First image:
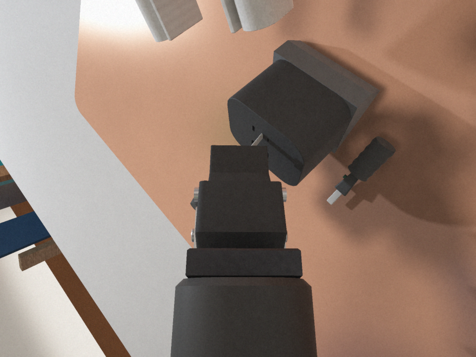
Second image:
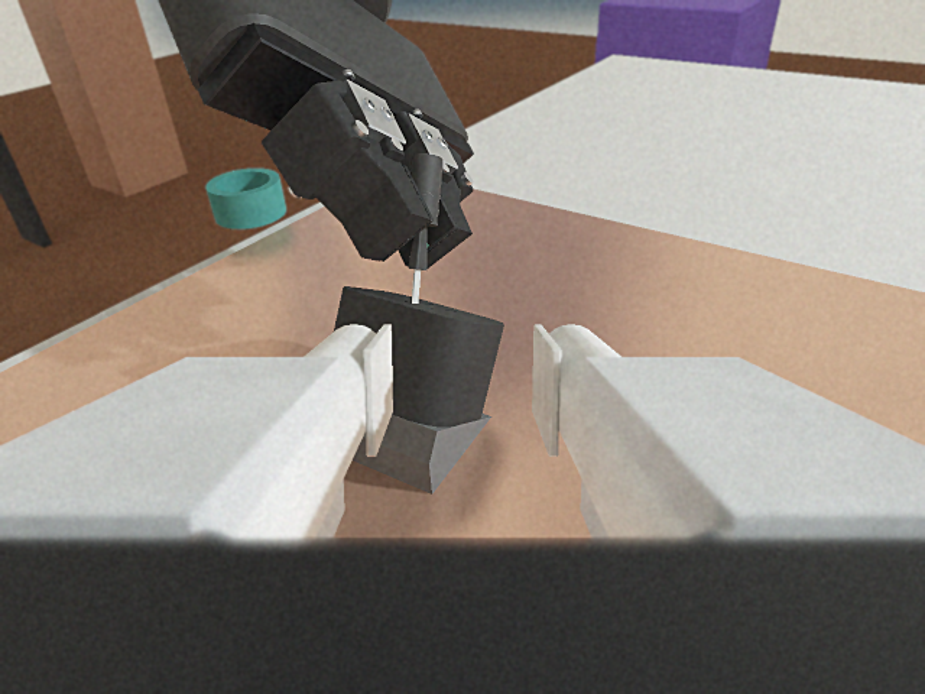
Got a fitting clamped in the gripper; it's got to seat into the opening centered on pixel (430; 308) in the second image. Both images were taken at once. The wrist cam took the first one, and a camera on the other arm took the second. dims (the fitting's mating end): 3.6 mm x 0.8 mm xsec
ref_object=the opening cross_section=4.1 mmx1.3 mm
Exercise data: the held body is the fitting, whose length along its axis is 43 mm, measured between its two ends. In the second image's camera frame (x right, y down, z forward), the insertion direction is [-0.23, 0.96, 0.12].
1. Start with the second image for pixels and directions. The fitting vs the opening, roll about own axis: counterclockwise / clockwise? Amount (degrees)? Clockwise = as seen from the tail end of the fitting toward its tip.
Unclear from this view: somewhere between 24° clockwise and 10° counterclockwise. A closer look or another angle would help.
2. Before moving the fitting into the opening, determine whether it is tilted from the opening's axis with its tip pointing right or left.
right
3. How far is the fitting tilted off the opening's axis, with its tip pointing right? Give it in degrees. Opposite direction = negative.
8
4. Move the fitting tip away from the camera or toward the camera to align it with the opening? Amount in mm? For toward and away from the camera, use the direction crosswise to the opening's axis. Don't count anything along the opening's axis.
2.5 mm toward
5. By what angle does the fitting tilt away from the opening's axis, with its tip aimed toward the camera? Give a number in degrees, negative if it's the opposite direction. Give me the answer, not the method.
3
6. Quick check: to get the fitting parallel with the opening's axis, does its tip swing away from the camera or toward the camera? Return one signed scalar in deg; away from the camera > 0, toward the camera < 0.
3
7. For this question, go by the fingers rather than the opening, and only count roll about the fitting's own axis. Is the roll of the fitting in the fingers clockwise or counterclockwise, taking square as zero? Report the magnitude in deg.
Unclear from this view: probably between 18° clockwise and 16° counterclockwise. I'd look again from closer, or from another side.
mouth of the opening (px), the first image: (253, 128)
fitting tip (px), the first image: (262, 135)
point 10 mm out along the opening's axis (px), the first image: (237, 142)
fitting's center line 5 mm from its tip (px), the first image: (255, 143)
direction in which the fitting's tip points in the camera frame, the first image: [0.60, -0.72, 0.33]
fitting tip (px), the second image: (414, 303)
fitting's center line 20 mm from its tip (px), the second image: (420, 236)
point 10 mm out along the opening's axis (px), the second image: (437, 275)
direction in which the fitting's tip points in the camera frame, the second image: [-0.10, 0.99, 0.08]
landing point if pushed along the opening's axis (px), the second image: (414, 304)
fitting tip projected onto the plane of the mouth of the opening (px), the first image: (262, 135)
